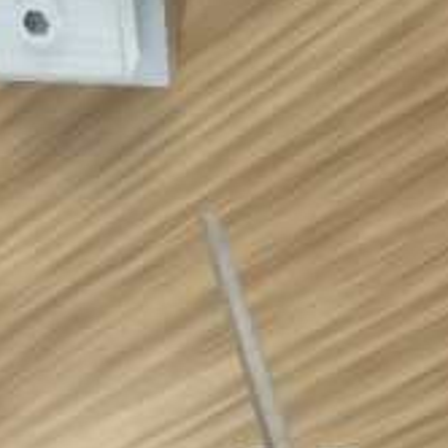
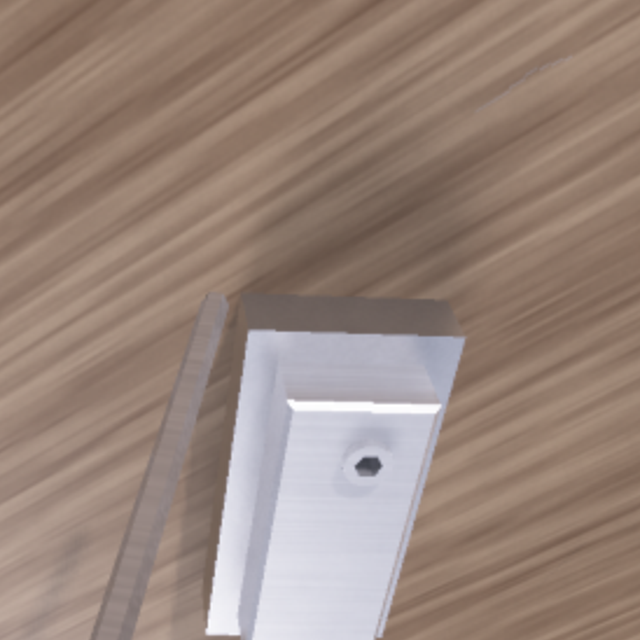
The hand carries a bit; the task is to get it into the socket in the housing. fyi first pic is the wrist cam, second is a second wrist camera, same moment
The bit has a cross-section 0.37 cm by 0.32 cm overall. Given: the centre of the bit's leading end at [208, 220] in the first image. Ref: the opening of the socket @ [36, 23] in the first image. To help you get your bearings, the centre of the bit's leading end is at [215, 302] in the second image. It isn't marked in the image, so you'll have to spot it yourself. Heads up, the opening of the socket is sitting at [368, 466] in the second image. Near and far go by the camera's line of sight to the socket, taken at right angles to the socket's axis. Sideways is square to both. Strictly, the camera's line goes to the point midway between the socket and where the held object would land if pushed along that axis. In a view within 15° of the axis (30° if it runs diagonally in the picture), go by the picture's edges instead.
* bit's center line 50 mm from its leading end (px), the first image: [263, 395]
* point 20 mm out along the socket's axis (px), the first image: [2, 67]
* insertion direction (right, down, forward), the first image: [-0.02, -0.64, 0.76]
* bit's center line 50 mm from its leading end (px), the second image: [138, 550]
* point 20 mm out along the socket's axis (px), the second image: [395, 552]
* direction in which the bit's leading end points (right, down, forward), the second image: [0.22, -0.64, 0.74]
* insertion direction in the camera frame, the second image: [-0.02, -0.65, 0.76]
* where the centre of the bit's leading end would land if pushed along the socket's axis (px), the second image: [211, 276]
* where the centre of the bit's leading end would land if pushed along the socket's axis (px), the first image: [212, 200]

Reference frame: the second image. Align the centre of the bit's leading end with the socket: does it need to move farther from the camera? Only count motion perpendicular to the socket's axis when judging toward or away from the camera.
yes

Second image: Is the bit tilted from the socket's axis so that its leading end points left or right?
right

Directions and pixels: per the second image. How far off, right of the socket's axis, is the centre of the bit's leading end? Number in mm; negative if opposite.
-15.0

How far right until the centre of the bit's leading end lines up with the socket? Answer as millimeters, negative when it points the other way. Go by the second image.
15.0

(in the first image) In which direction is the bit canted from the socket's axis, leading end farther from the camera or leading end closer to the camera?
farther

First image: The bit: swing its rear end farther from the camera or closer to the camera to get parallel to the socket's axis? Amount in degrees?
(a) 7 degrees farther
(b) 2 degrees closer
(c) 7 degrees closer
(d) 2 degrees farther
a
